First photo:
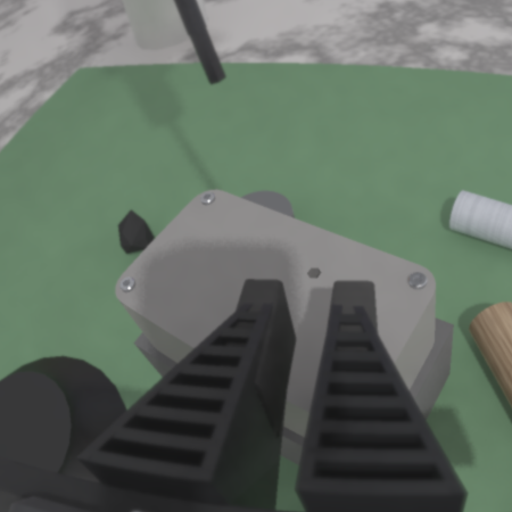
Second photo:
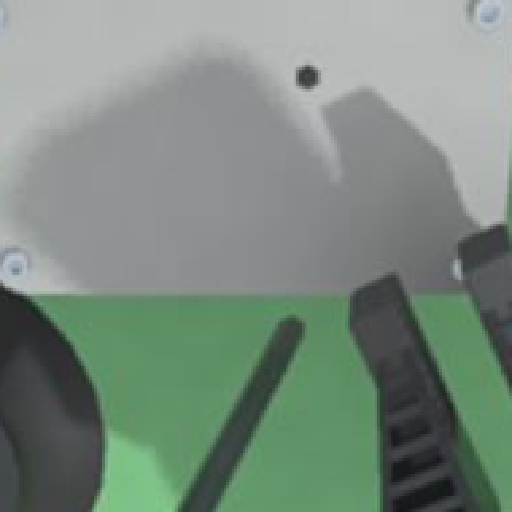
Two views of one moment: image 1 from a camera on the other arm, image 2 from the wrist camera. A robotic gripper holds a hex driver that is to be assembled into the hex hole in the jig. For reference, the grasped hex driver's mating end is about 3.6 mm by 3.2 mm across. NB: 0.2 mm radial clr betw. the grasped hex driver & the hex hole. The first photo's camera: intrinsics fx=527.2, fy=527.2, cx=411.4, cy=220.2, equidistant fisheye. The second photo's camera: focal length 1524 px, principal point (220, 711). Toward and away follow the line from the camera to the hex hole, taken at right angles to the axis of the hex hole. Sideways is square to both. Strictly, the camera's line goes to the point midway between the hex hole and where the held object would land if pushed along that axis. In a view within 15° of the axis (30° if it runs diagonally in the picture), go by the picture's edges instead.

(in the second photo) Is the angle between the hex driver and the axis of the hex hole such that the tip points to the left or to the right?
right
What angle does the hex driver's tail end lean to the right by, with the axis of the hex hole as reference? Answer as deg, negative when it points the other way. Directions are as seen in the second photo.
-11
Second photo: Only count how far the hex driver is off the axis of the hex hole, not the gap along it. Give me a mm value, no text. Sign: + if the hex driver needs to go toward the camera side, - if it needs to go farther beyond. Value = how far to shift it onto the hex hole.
11.5
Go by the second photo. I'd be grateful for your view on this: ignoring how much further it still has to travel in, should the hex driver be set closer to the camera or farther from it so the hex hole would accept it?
closer
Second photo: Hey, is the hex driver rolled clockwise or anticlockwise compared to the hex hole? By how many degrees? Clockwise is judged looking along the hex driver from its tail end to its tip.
clockwise, 1°
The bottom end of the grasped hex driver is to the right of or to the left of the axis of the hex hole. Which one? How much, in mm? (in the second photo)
left, 0.2 mm
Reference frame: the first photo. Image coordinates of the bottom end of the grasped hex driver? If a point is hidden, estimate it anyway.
(217, 80)
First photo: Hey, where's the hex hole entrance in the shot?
(314, 273)
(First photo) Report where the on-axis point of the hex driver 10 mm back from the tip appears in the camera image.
(197, 30)
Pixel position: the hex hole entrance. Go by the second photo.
(307, 77)
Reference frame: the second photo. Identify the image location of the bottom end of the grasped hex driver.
(292, 327)
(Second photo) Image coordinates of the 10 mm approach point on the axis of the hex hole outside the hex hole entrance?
(306, 96)
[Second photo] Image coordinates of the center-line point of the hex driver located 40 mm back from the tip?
(211, 480)
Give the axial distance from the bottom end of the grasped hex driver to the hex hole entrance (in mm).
68.6 mm
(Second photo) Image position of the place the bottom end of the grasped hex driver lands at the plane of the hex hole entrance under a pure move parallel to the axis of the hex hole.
(302, 151)
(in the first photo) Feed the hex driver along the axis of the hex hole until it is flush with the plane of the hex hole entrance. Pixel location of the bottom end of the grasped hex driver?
(289, 302)
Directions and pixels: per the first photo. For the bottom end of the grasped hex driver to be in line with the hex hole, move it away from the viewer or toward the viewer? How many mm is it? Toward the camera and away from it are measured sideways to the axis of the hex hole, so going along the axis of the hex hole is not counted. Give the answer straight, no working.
away, 7.2 mm
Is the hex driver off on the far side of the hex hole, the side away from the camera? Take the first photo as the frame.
No
